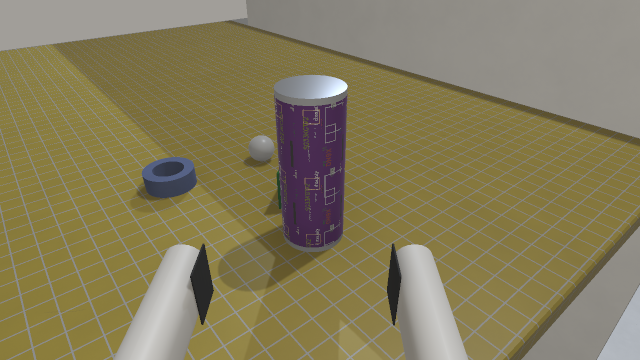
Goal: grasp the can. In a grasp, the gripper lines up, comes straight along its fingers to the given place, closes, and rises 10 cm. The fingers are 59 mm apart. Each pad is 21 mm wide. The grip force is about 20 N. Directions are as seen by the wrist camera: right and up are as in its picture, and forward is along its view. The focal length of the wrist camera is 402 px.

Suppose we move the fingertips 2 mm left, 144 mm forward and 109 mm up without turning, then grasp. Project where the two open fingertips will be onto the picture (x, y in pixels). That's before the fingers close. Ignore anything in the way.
[264, 63] and [350, 63]

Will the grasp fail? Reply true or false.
true
